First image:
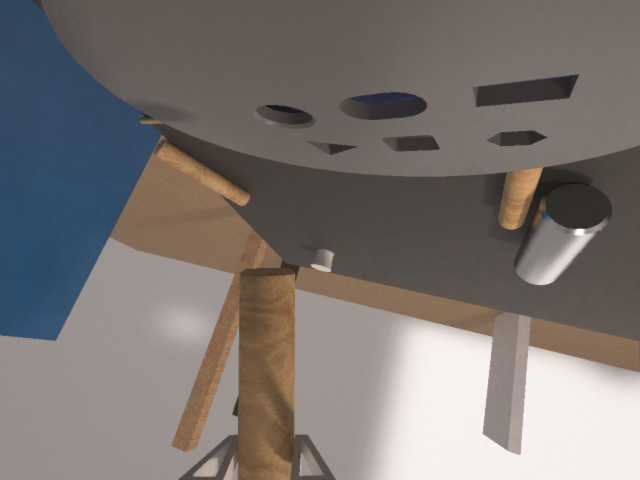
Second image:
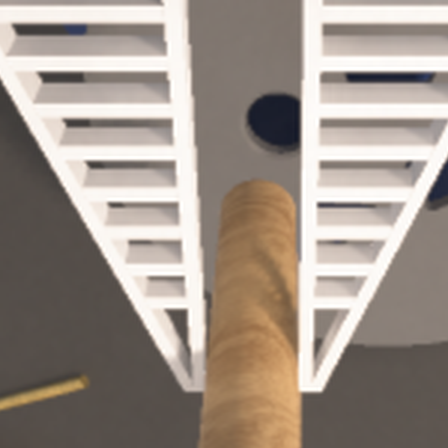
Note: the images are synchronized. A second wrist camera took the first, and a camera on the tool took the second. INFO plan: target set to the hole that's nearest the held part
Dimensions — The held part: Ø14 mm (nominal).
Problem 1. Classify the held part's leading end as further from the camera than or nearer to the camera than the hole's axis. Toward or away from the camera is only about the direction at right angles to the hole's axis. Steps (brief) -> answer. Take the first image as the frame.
The first image: tip at (267, 269), hole at (284, 117)
The second image: tip at (258, 209), hole at (278, 125)
Let g be the gap along the axis, d the offset away from the first image's camera, and s the offset to the right in the first image
s ≈ -0.3 mm
In the first image it looks 36.6 mm out along the axis: 0.95 g + 0.32 d = 36.6
In the second image it looks 15.7 mm out along the axis: 0.49 g + 0.87 d - 0.04 s = 15.7
Solving: g = 40.1 mm, d = -4.5 mm
Answer: nearer
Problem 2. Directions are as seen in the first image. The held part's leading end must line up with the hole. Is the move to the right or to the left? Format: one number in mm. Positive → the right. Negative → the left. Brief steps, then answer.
Tip at (267, 269), hole at (284, 117)
Gap along the axis ≈ 40.2 mm
Pushed straight in, it lands at (283, 111)
Its miss has a component of 1.3 px to the left
Scale that way ≈ 3.89 px/mm
Offset = 1.3 / 3.89 = 0.3 mm
Answer: +0.3
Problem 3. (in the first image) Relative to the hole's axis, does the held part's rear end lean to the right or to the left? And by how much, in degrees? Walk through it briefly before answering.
Tip at (267, 269)
50 mm back along its center line: (266, 469)
If it were straight, that would be at (248, 463)
The difference has a component of 18.5 px to the right
At about 4.0 px/mm, that's 18.5 / 4.0 = 4.6 mm
Its rear end leans asin(4.6 / 50) = 5° that way, so its tip points to the left
Answer: 5° right
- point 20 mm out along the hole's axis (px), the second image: (268, 173)
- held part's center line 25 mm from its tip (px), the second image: (255, 287)
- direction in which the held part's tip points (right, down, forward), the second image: [0.00, -0.63, 0.78]
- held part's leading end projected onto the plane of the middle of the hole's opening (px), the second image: (279, 107)
